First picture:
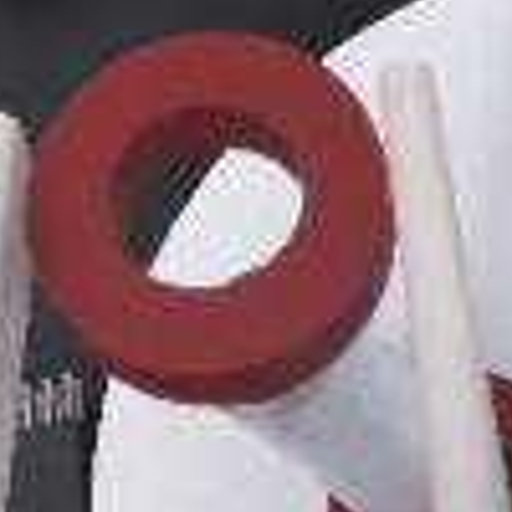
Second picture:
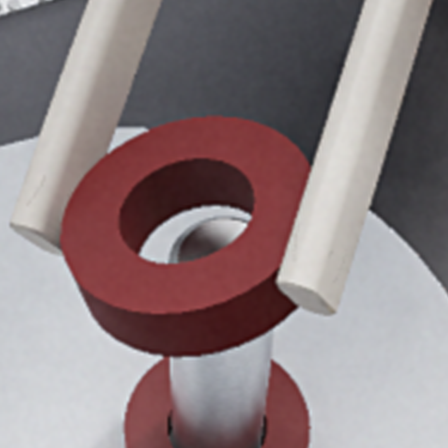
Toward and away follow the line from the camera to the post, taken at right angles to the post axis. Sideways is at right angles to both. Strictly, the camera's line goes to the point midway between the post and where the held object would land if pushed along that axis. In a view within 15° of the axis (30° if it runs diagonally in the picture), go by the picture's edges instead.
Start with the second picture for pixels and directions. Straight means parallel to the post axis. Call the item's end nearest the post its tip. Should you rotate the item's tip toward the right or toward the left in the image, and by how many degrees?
Toward the left, 14.0°
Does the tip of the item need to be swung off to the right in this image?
No.
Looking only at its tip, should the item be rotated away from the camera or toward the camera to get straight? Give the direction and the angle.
Away from the camera, 9.5°
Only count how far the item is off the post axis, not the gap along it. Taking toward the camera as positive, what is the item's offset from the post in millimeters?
4.1 mm
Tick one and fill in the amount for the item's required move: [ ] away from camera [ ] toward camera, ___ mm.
Away from camera, 4.1 mm
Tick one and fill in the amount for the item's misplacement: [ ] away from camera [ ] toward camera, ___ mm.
Toward camera, 4.1 mm
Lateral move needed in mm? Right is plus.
2.2 mm
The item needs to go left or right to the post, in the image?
Right
